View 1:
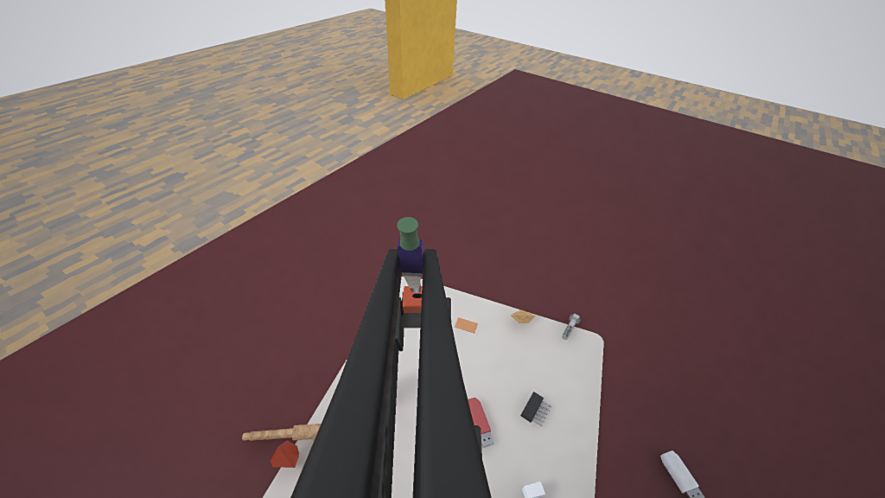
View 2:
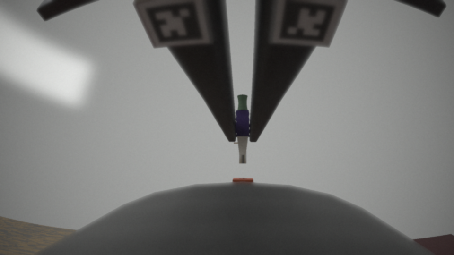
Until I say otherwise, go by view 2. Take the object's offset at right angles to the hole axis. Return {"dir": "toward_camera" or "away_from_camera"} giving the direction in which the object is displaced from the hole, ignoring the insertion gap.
{"dir": "toward_camera"}
